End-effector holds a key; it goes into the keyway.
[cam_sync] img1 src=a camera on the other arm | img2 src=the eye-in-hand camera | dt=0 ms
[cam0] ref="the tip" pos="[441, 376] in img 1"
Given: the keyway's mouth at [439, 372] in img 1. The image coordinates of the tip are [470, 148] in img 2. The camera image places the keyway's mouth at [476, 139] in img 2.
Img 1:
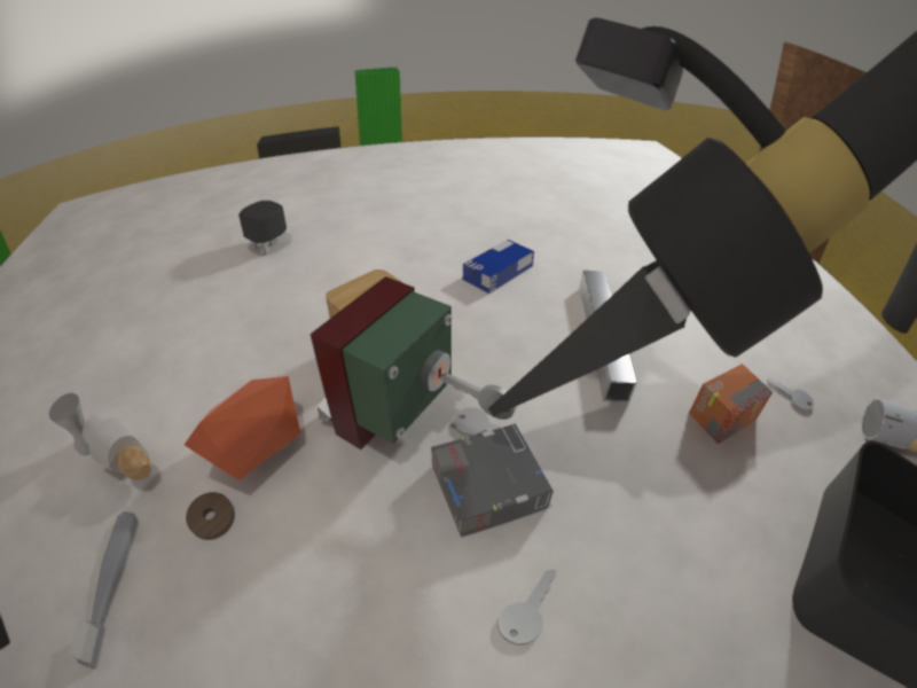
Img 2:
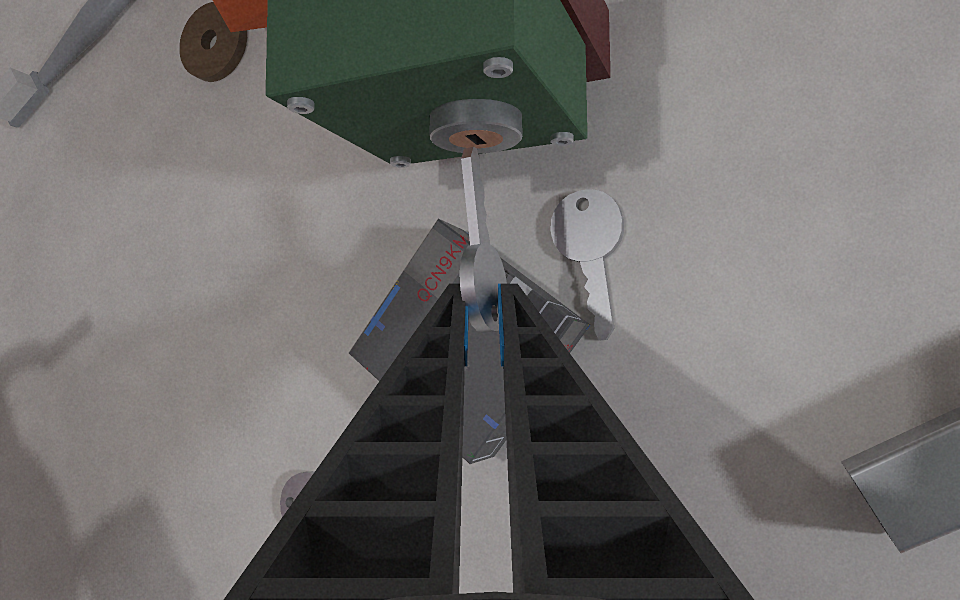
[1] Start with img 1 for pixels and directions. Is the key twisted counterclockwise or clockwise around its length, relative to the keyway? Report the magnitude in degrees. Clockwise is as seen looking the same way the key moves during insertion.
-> 0°
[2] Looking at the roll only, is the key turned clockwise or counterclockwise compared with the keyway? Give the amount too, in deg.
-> 0°
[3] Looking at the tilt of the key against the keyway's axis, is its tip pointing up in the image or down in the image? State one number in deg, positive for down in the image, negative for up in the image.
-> 0
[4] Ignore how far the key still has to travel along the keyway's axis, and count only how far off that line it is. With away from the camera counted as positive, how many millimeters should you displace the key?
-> 1 mm
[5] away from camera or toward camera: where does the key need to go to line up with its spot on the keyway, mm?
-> away from camera, 1 mm
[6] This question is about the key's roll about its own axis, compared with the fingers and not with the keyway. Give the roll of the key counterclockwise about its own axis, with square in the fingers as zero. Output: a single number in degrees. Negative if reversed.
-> 23
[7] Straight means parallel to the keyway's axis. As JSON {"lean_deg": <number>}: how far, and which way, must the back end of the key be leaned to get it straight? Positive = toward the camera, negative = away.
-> {"lean_deg": 6}
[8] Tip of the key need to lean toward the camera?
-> No
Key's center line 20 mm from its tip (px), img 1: [473, 391]
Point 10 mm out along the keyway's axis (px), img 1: [455, 379]
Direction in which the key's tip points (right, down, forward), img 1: [-0.88, -0.38, 0.29]
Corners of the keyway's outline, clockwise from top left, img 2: [464, 135], [475, 133], [487, 143], [476, 144]
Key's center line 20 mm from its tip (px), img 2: [479, 229]
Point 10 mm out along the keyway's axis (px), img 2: [476, 179]
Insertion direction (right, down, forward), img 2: [-0.01, -1.00, 0.10]
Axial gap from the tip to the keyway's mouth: 2 mm
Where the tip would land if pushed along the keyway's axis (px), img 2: [470, 140]
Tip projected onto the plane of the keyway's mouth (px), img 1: [438, 375]
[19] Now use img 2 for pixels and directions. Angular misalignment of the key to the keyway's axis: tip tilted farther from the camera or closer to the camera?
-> Closer
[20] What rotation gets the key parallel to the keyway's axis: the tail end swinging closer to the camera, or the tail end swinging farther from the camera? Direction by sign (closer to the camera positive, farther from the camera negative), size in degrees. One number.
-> 3
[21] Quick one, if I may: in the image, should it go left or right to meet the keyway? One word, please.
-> right
